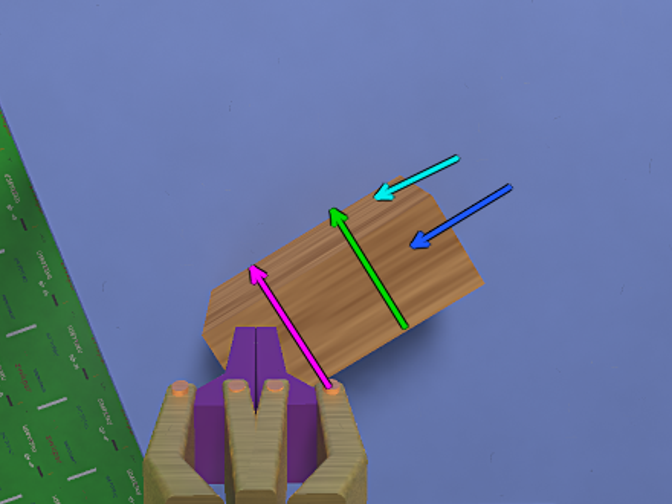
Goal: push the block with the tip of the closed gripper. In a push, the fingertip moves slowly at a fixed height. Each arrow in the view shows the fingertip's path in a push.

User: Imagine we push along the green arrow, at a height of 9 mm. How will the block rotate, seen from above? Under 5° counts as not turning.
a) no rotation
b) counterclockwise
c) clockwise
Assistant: b
